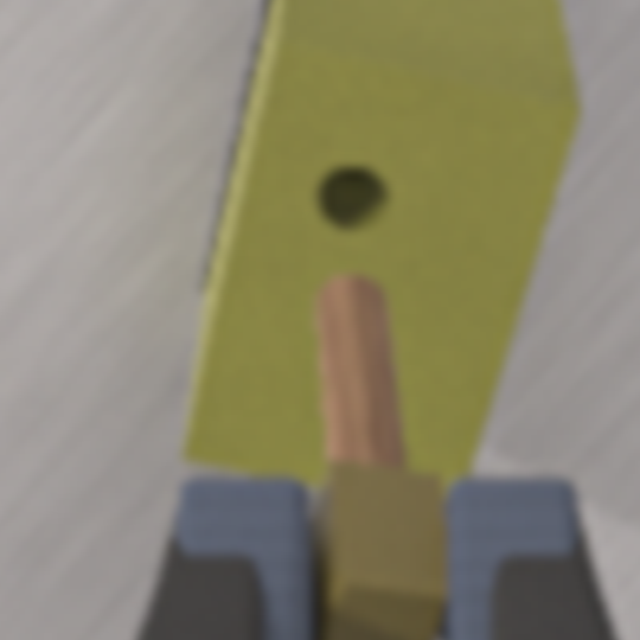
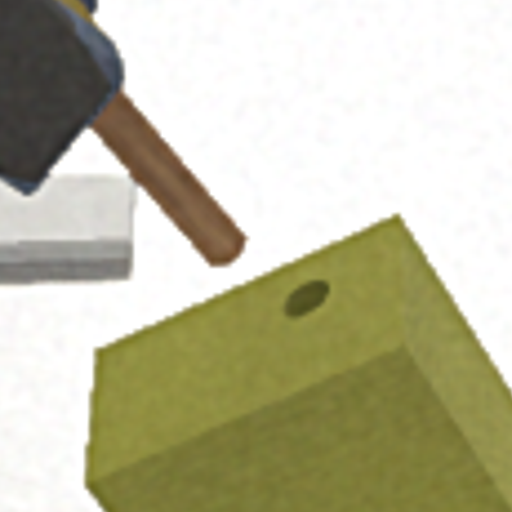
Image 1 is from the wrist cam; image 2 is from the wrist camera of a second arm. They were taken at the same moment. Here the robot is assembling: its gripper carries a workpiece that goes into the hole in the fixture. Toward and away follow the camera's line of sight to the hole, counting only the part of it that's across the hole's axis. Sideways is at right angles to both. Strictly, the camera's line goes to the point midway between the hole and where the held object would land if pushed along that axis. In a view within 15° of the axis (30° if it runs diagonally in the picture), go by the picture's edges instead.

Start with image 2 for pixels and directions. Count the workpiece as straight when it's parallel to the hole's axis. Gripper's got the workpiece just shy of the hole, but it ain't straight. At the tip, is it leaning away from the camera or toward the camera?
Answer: Away
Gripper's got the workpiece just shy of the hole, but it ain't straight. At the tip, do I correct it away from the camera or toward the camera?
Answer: Toward
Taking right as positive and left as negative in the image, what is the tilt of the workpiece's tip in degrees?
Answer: 5°
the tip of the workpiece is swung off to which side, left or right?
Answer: right
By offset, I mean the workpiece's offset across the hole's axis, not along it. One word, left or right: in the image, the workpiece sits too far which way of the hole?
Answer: left
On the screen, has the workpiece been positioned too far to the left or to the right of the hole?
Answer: It has been positioned too far to the left.
